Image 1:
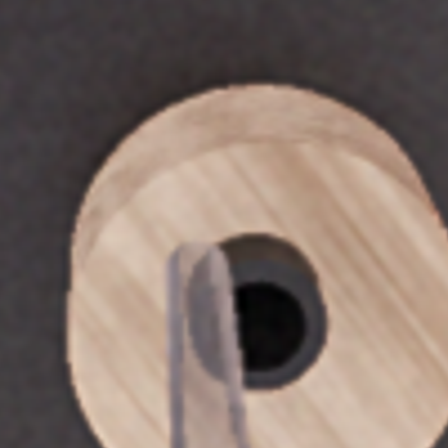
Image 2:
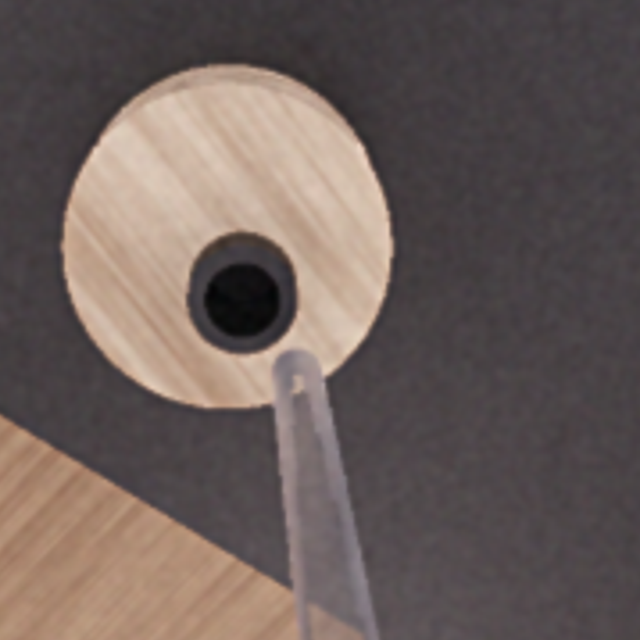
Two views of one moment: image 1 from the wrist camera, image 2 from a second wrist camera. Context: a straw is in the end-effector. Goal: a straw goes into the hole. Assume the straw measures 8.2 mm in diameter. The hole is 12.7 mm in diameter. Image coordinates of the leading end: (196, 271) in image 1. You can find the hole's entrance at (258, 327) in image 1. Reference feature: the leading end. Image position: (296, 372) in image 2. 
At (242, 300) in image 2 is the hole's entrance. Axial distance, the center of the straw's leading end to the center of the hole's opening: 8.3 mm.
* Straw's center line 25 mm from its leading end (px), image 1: (201, 334)
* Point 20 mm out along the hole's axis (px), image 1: (269, 378)
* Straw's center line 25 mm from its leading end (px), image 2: (302, 414)
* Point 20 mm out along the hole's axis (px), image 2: (242, 328)
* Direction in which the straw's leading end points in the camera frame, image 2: [-0.03, -0.29, 0.96]
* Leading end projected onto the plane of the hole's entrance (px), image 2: (295, 360)
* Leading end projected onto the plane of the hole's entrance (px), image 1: (193, 253)
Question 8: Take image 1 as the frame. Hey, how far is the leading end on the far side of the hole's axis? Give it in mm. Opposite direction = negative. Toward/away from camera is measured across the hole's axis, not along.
-11
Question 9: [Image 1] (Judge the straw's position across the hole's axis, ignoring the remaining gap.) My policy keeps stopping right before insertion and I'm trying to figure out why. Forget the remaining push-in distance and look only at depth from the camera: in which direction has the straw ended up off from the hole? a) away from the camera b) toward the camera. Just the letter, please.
b
